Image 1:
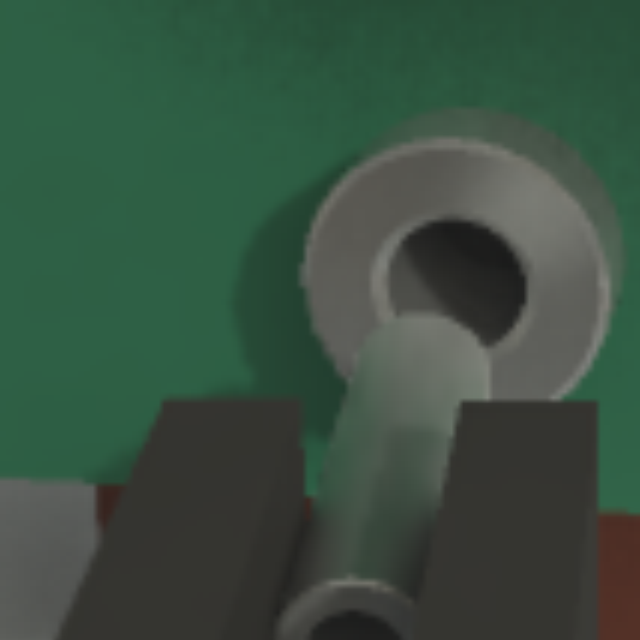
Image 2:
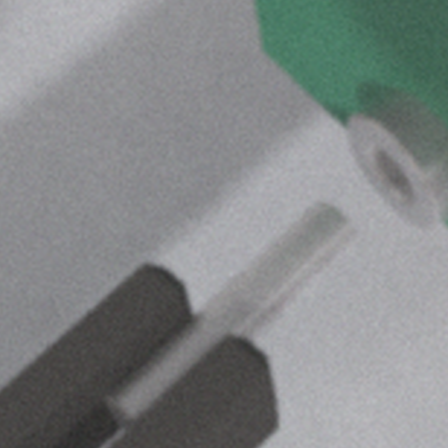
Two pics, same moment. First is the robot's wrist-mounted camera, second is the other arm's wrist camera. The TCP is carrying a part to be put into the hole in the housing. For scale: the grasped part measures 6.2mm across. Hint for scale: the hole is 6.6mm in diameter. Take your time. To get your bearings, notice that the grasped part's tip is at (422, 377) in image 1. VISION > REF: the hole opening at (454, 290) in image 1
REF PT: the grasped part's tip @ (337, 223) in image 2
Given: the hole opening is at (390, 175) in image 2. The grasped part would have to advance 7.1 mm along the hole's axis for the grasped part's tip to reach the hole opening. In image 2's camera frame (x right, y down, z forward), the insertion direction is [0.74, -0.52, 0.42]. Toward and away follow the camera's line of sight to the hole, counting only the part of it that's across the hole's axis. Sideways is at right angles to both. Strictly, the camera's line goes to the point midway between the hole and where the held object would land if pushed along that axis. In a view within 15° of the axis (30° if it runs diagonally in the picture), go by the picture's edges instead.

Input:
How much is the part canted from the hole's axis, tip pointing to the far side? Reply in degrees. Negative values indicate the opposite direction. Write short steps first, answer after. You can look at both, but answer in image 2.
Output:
Tip at (337, 223)
20 mm back along its center line: (192, 359)
If it were straight, that would be at (178, 346)
The difference has a component of 1.9 px to the near side
At about 1.76 px/mm, that's 1.9 / 1.76 = 1.1 mm
Its rear end leans asin(1.1 / 20) = 3° that way, so its tip points to the far side
Answer: 3
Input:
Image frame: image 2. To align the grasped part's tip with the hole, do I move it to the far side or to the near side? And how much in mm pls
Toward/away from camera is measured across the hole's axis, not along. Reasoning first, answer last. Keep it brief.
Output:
Image 2: tip at (337, 223), hole at (390, 175)
Image 1: tip at (422, 377), hole at (454, 290)
Let g be the gap along the axis, d the offset away from image 2's camera, and s the offset downward in image 2
s ≈ 0.6 mm
In image 2 it looks 7.2 mm out along the axis: 0.95 g + 0.33 d = 7.2
In image 1 it looks 4.1 mm out along the axis: 0.38 g + 0.92 d - 0.02 s = 4.1
Solving: g = 7.0 mm, d = 1.6 mm
Answer: near side, 1.6 mm
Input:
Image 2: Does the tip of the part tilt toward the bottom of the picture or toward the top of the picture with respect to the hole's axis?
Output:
up
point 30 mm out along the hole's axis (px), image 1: (307, 557)
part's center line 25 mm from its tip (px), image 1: (364, 618)
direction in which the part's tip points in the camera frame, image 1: [0.00, -0.32, 0.95]
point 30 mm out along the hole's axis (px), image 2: (152, 358)
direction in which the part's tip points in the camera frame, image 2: [0.66, -0.58, 0.48]
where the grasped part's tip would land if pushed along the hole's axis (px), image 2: (389, 182)
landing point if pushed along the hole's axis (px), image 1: (451, 323)
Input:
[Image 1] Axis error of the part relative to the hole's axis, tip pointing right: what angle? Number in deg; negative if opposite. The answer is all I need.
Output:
-5
